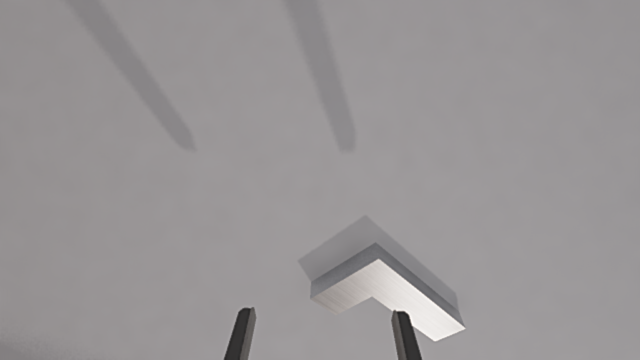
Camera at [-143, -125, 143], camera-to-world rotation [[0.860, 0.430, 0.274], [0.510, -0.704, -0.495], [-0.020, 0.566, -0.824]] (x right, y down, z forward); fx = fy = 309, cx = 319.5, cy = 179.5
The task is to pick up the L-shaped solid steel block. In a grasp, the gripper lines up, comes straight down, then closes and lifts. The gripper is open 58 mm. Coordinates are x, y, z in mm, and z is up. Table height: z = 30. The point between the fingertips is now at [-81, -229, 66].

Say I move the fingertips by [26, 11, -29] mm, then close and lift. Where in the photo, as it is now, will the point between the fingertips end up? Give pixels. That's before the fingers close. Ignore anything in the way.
[378, 267]

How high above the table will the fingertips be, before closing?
8 mm

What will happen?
It slips out as the fingers close.
